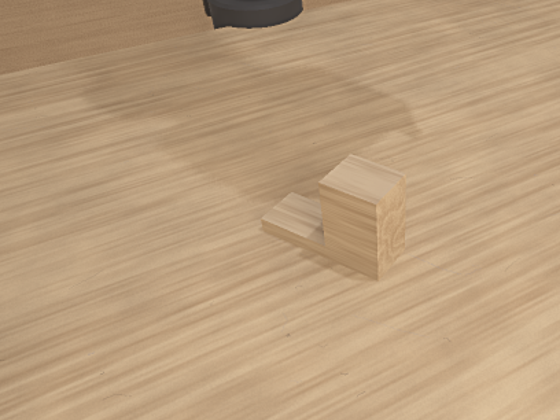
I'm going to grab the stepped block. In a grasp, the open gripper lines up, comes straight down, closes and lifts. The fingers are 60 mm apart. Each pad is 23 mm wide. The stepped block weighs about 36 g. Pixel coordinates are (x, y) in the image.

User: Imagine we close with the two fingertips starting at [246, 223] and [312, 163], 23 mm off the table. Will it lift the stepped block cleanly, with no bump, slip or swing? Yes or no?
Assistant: No
